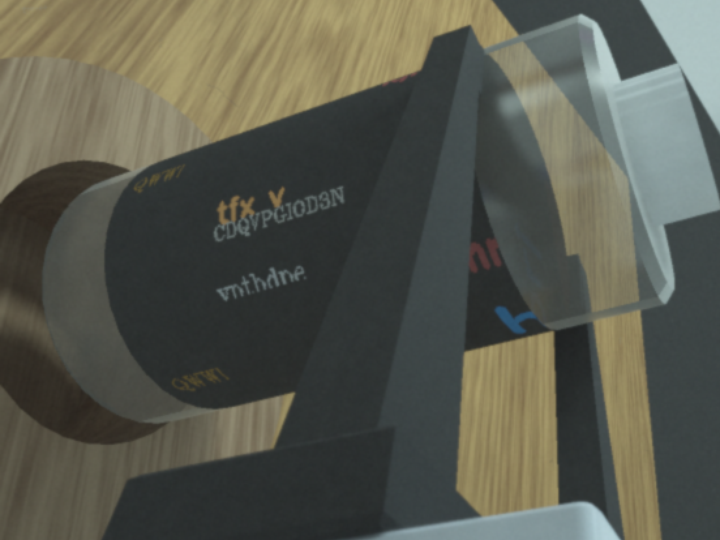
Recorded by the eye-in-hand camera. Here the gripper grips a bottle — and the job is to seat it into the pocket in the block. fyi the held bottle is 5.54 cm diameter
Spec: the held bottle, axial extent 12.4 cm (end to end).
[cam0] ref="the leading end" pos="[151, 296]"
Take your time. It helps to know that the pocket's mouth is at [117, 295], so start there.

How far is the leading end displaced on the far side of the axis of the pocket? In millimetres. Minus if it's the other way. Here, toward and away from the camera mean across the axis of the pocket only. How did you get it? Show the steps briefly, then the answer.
Leading end at [151, 296], pocket at [117, 295]
Gap along the axis ≈ 4.0 mm
Pushed straight in, it lands at [137, 300]
Its miss has a component of 17.7 px away from the camera
Scale that way ≈ 3.65 px/mm
Offset = 17.7 / 3.65 = 4.8 mm
Answer: +4.8
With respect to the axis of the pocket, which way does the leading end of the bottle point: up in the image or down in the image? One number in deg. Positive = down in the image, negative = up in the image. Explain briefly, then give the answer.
Leading end at [151, 296]
50 mm back along its center line: [344, 240]
If it were straight, that would be at [346, 243]
The difference has a component of 3.7 px up in the image
At about 4.8 px/mm, that's 3.7 / 4.8 = 0.8 mm
Its tail end leans asin(0.8 / 50) = 1° that way, so its leading end points down in the image
Answer: +1
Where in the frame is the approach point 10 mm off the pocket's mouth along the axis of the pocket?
[154, 285]
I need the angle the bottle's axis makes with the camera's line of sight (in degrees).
47°
